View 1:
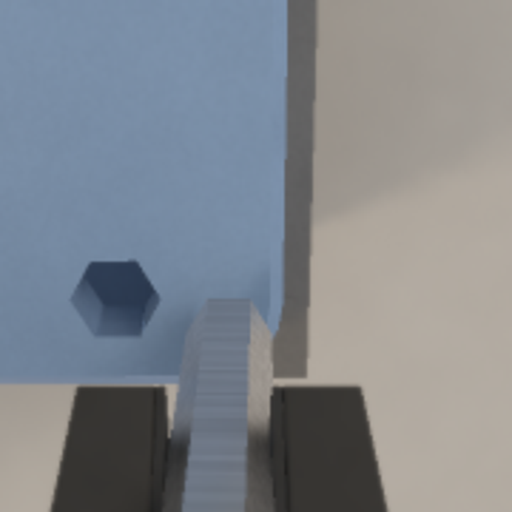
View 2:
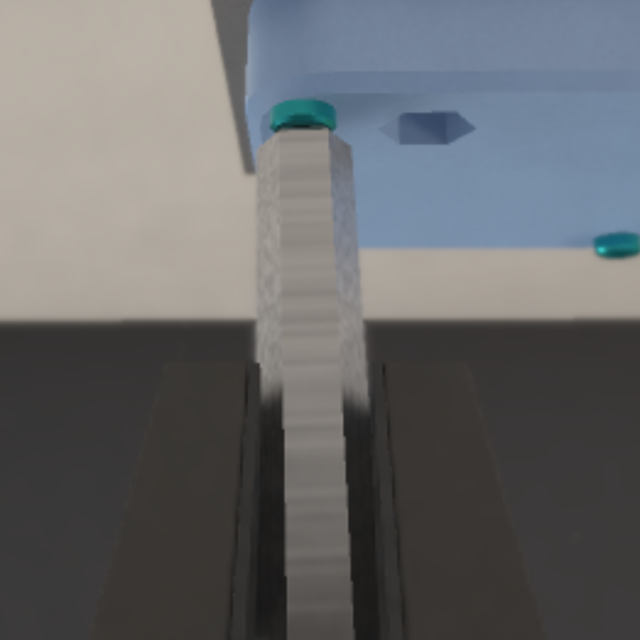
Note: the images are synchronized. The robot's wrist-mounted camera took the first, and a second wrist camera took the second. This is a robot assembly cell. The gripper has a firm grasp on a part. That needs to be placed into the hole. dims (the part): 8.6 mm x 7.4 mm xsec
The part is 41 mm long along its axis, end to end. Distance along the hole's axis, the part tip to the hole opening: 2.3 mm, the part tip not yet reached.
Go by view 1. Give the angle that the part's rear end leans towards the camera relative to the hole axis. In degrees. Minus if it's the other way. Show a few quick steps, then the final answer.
If it were straight, the part would be seen about 20° from end-on
It's seen about 23° from end-on
Its rear end leans 23 - 20 = 3° further from the camera, so its tip points nearer to the camera
So: -3
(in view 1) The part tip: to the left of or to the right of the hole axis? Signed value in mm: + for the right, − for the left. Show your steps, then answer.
Tip at [229, 331], hole at [115, 299]
Gap along the axis ≈ 2.3 mm
Pushed straight in, it lands at [228, 324]
Its miss has a component of 115.6 px to the right
Scale that way ≈ 9.85 px/mm
Offset = 115.6 / 9.85 = 11.7 mm
So: 11.7
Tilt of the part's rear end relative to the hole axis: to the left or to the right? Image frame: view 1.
left
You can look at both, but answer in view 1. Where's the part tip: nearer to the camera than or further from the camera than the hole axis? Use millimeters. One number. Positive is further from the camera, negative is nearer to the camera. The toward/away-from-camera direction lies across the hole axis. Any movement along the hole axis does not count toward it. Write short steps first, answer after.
View 1: tip at [229, 331], hole at [115, 299]
View 2: tip at [303, 142], hole at [427, 129]
Let g be the gap along the axis, d the offset away from view 1's camera, and s the offset to the right in view 1
s ≈ 11.7 mm
In view 1 it looks 0.0 mm out along the axis: 0.32 g + 0.94 d - 0.15 s = 0.0
In view 2 it looks 0.7 mm out along the axis: 0.93 g - 0.35 d - 0.09 s = 0.7
Solving: g = 2.3 mm, d = 1.1 mm
So: 1.1
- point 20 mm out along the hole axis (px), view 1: [95, 372]
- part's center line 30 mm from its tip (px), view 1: [218, 486]
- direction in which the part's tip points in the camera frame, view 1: [0.04, -0.47, 0.88]
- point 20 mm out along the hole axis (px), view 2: [444, 364]
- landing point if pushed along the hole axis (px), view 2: [303, 118]
